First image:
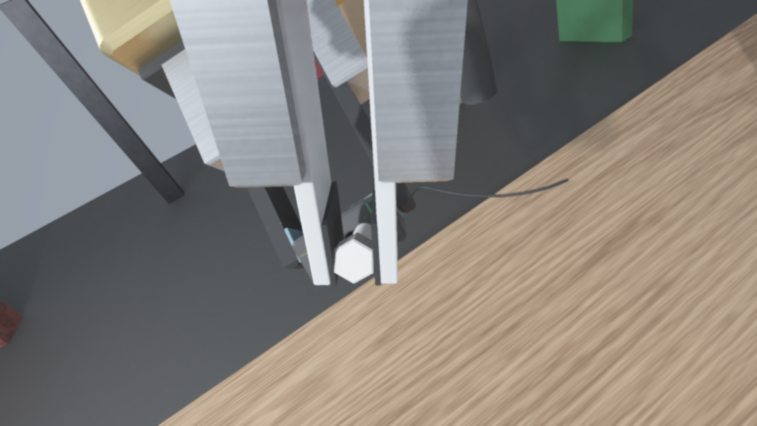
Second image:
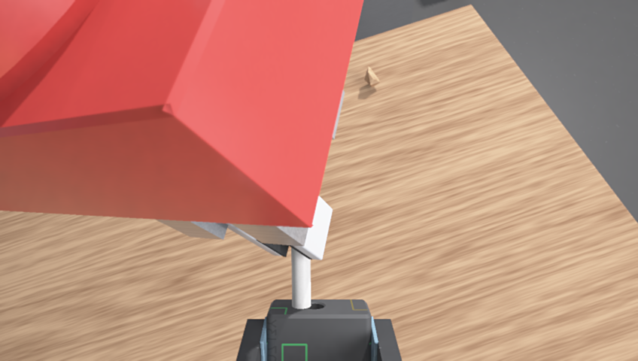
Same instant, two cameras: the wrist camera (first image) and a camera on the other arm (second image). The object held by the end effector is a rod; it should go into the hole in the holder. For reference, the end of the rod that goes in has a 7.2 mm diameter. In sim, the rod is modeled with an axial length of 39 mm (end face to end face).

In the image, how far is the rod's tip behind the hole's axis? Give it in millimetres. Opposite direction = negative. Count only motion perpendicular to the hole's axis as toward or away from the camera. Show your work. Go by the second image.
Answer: The second image: tip at [301, 305], hole at [314, 305]
The first image: tip at [365, 233], hole at [354, 241]
Let g be the gap along the axis, d the offset away from the second image's camera, and s the offset to the right in the second image
s ≈ -5.0 mm
In the second image it looks 0.0 mm out along the axis: 0.95 g + 0.32 d + 0.01 s = 0.0
In the first image it looks 1.9 mm across the axis (right is positive): 0.88 d - 0.47 s = 1.9
Solving: g = 0.2 mm, d = -0.5 mm
Final answer: -0.5
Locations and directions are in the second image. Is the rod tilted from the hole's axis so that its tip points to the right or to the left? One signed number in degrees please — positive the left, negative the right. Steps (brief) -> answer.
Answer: Tip at [301, 305]
10 mm back along its center line: [301, 279]
If it were straight, that would be at [301, 279]
The difference has a component of 0.4 px to the left
At about 2.62 px/mm, that's 0.4 / 2.62 = 0.2 mm
Its rear end leans asin(0.2 / 10) = 1° that way, so its tip points to the right
Final answer: -1
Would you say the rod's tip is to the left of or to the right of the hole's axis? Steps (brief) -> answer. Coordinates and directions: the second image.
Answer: Tip at [301, 305], hole at [314, 305]
Gap along the axis ≈ 0.2 mm
Pushed straight in, it lands at [301, 306]
Its miss has a component of 13.0 px to the left
Scale that way ≈ 2.61 px/mm
Offset = 13.0 / 2.61 = 5.0 mm
Final answer: Left
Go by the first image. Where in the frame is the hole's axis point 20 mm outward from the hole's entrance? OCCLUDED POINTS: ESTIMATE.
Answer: [346, 255]
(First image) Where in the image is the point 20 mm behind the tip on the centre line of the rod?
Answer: [360, 245]
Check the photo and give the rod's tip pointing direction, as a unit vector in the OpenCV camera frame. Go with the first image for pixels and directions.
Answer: [0.04, -0.12, 0.99]
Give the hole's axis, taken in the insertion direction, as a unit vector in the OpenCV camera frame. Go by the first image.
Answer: [0.05, -0.13, 0.99]
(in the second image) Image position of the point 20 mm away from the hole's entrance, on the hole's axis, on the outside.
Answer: [314, 253]
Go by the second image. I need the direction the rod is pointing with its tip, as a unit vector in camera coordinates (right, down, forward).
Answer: [0.02, 1.00, 0.01]
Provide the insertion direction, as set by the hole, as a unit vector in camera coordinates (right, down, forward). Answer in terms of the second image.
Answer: [0.00, 1.00, 0.02]
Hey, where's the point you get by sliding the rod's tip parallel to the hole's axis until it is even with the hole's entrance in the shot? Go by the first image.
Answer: [365, 233]
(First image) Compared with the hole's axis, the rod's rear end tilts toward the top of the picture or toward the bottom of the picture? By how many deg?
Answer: 0 degrees
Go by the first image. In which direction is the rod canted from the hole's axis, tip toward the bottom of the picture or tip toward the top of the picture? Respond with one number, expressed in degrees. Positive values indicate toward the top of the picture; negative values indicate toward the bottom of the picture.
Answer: 0
